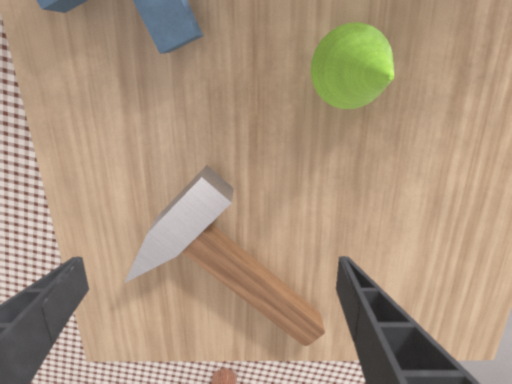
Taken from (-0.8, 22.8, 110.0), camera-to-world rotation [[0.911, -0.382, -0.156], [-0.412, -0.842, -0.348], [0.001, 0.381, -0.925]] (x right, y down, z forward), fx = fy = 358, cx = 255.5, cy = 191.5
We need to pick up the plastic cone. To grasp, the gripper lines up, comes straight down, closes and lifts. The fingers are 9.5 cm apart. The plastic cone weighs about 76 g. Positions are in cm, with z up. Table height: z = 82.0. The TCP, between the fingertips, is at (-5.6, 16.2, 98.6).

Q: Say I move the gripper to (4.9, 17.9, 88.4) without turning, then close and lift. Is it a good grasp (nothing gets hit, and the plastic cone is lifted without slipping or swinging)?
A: Yes

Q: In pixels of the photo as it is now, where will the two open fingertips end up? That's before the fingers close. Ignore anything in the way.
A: (297, 83) and (461, 82)

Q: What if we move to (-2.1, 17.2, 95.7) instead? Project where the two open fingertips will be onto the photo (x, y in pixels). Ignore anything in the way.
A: (171, 187) and (392, 186)

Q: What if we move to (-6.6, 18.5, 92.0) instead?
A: (99, 172) and (279, 172)

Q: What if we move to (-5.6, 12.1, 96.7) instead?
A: (153, 315) and (357, 314)

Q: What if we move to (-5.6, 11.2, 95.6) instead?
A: (168, 312) and (357, 312)

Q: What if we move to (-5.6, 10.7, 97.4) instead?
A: (165, 348) and (371, 348)

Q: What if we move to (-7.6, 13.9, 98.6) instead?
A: (78, 332) and (310, 331)

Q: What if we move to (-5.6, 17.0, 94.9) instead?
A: (110, 211) and (313, 211)
